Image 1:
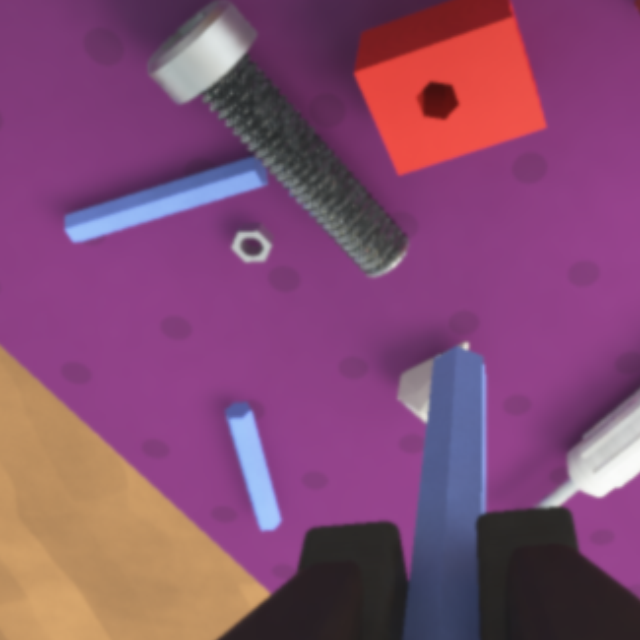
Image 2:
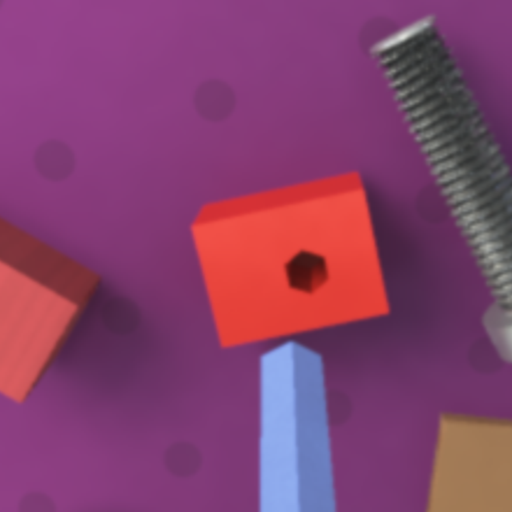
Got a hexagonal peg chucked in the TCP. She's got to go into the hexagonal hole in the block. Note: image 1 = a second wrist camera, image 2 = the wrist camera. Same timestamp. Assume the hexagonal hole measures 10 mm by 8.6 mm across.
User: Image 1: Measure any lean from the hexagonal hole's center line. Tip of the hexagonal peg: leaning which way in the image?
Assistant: Right

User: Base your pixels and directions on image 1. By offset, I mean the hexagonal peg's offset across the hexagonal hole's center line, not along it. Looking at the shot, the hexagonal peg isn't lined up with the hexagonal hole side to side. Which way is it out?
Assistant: Right

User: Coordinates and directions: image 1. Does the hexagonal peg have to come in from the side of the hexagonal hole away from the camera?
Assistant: Yes

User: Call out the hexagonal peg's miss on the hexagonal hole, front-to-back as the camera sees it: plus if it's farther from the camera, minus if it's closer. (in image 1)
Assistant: +7.1 mm

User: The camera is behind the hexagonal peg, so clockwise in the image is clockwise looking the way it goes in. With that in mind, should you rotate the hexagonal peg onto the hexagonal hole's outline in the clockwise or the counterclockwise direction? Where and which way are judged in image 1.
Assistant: Rotate it in the counterclockwise direction.

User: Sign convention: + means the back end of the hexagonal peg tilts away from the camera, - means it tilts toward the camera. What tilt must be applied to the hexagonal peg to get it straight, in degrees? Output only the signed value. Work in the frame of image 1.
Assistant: +11

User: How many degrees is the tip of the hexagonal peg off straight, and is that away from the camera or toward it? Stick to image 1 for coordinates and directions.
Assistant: 11°, away from the camera

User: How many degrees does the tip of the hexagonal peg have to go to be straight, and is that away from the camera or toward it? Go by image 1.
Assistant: 11°, toward the camera
